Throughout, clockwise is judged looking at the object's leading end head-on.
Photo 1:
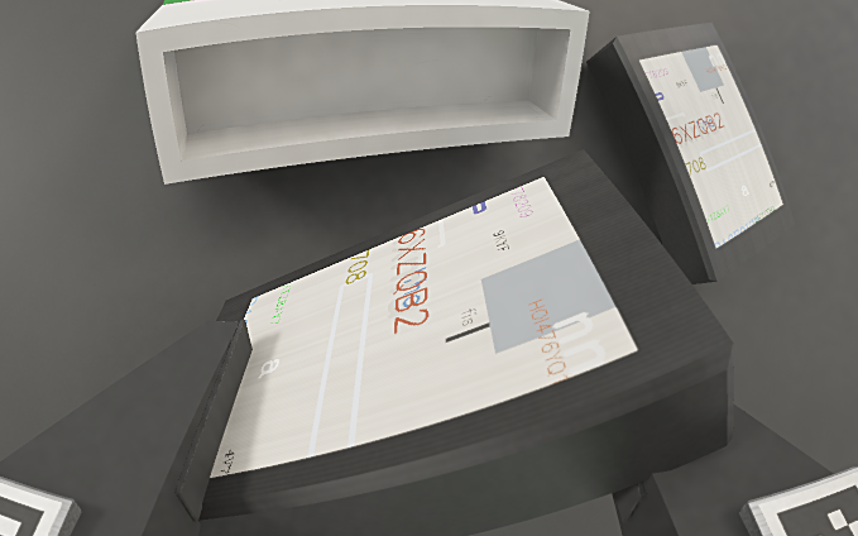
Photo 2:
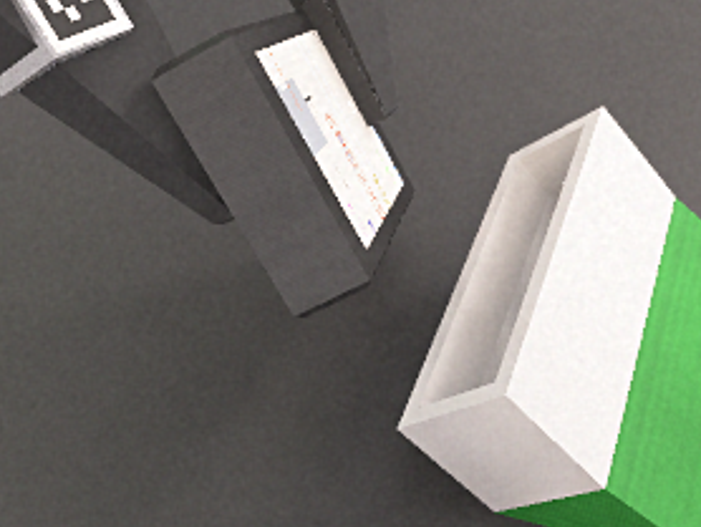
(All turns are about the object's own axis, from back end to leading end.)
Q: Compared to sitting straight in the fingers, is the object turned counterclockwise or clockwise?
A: clockwise
